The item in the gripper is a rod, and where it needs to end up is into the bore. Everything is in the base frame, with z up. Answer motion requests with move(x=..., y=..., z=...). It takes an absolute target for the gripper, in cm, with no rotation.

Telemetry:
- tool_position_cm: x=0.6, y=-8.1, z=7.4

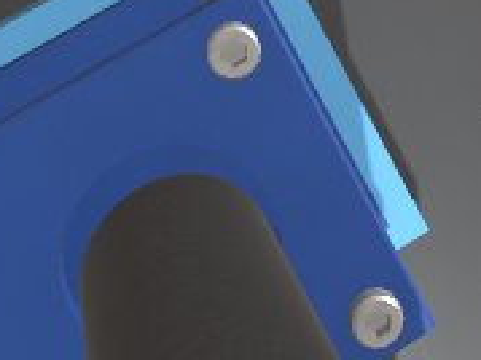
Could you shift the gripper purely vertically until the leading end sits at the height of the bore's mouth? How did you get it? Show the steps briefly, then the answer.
Now at x=0.6, y=-8.1, z=7.4
Move by x=0.0, y=0.0, z=-0.1
x: 0.6 + 0.0 = 0.6
y: -8.1 + 0.0 = -8.1
z: 7.4 - 0.1 = 7.3
So: move(x=0.6, y=-8.1, z=7.3)

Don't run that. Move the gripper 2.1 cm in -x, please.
move(x=-1.5, y=-8.1, z=7.4)
